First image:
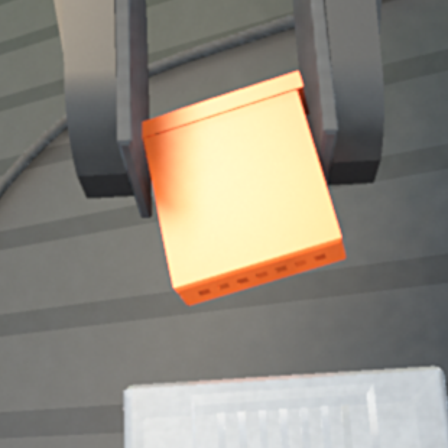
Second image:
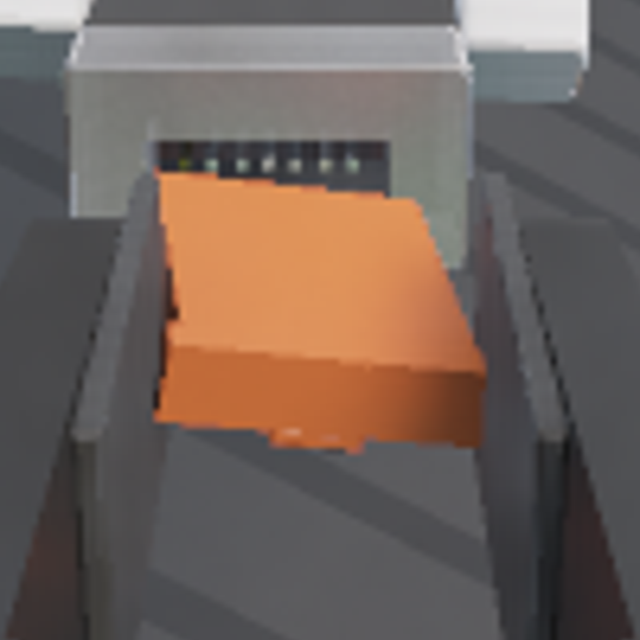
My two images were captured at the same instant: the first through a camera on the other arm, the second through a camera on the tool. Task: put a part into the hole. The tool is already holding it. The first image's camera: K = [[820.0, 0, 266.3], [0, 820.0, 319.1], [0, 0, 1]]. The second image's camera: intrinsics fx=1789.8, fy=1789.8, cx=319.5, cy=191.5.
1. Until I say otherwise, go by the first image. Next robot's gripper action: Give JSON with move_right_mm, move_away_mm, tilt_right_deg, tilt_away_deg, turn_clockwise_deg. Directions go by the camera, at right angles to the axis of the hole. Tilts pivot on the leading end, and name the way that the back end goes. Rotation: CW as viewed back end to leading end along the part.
{"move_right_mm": 1.1, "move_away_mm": 1.9, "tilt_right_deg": 9, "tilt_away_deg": -6, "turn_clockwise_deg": -12}

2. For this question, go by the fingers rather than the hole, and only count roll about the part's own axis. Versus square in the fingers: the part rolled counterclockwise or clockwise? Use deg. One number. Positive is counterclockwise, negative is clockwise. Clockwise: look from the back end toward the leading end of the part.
-12
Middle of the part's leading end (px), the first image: [262, 274]
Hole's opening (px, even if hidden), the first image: [281, 394]
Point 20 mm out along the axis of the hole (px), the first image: [267, 207]
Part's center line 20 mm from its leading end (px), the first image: [221, 115]
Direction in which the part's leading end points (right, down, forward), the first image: [0.22, 0.89, -0.40]
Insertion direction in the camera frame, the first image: [0.07, 0.95, -0.30]
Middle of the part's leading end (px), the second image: [280, 214]
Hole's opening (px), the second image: [267, 172]
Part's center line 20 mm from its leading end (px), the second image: [330, 393]
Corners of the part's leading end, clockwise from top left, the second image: [155, 168], [414, 198], [398, 257], [143, 230]
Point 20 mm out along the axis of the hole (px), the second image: [258, 295]
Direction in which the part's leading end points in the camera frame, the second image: [-0.15, -0.48, 0.86]
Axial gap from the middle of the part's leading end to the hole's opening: 11.8 mm
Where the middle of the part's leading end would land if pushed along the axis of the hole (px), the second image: [283, 148]
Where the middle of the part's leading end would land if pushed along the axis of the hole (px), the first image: [270, 391]
